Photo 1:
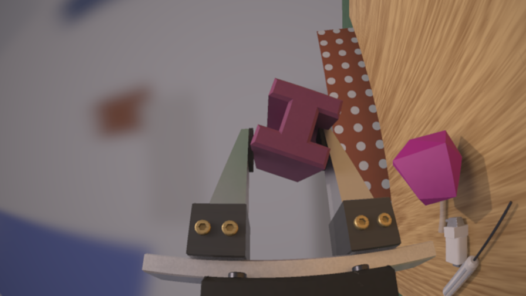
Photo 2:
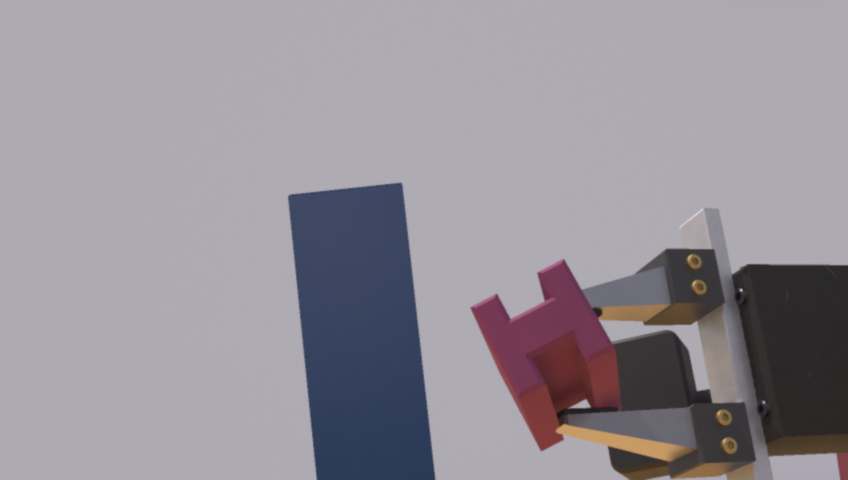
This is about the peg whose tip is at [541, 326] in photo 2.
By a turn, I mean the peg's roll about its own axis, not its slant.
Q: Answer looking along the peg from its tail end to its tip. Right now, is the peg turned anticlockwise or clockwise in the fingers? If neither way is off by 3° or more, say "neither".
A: clockwise
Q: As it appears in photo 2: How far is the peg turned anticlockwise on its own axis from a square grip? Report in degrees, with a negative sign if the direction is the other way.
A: 19.8
